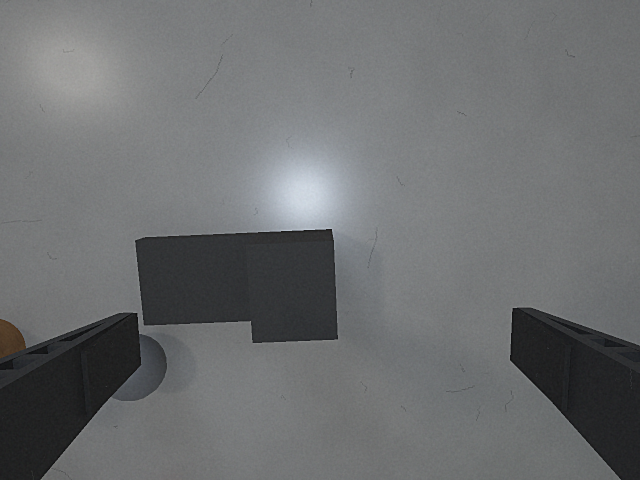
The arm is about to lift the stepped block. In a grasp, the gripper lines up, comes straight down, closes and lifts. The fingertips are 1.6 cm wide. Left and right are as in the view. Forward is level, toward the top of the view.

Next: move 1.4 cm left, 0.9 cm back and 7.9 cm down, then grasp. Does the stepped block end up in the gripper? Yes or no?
Yes
